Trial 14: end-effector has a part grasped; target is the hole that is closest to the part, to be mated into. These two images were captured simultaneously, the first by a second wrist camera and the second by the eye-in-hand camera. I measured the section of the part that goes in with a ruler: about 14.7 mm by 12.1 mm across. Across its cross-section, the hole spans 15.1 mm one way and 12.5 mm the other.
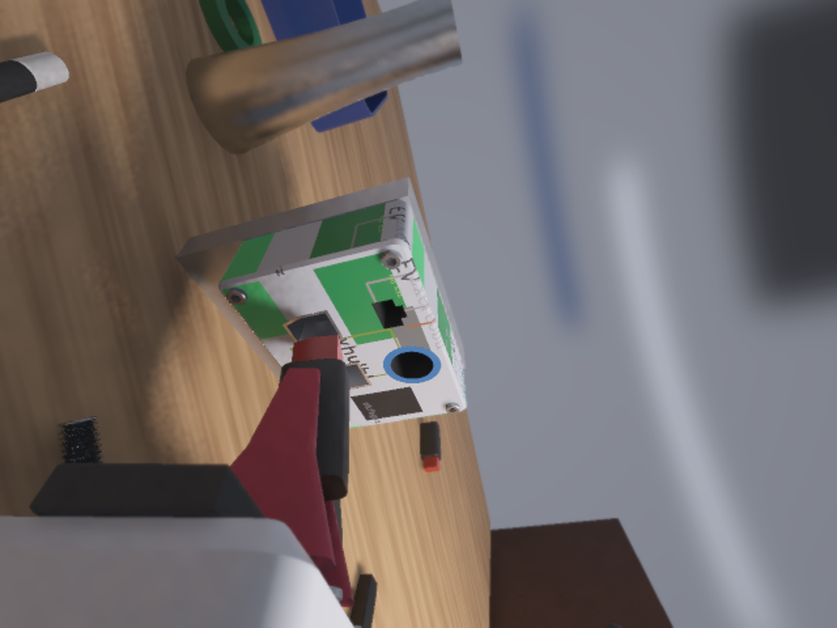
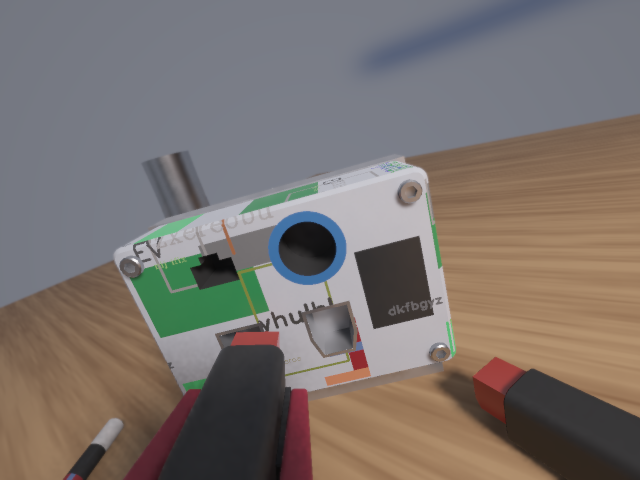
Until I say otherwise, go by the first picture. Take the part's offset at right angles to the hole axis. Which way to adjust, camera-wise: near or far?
Near.
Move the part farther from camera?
No
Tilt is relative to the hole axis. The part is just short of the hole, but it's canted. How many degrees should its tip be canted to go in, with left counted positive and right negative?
-7.0°
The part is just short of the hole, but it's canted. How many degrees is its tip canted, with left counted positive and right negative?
+7.0°
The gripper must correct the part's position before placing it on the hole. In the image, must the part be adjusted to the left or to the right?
To the left
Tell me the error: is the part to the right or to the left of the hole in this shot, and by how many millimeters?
To the right, 3.4 millimeters
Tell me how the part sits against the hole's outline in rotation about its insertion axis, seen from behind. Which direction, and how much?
Clockwise, 15.4 degrees
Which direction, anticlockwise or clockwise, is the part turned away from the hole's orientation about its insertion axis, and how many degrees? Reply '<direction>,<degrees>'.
clockwise,15.4
